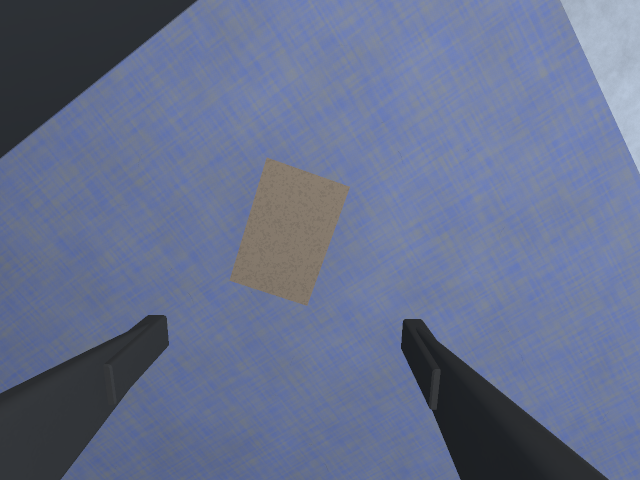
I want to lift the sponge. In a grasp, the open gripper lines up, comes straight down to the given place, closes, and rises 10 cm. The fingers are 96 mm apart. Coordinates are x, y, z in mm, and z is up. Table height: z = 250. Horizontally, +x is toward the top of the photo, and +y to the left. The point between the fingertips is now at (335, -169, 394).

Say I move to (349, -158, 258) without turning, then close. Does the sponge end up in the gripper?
Yes
